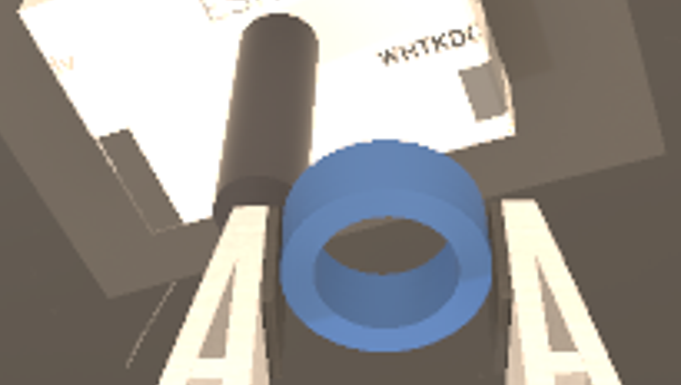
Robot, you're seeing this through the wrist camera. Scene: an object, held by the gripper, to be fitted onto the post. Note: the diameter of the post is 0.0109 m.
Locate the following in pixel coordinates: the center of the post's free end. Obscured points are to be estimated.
(259, 212)
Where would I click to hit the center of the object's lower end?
(384, 221)
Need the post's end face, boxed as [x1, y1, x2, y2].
[212, 175, 306, 248]
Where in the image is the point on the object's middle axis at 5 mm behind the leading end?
(385, 248)
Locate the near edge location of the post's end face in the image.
(260, 175)
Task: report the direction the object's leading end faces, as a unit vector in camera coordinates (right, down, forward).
[-0.01, -0.73, 0.69]
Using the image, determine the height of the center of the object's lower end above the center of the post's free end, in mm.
1.6 mm
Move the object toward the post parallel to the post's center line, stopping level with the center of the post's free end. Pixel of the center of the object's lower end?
(384, 212)
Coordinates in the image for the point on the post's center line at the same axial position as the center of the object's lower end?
(258, 221)
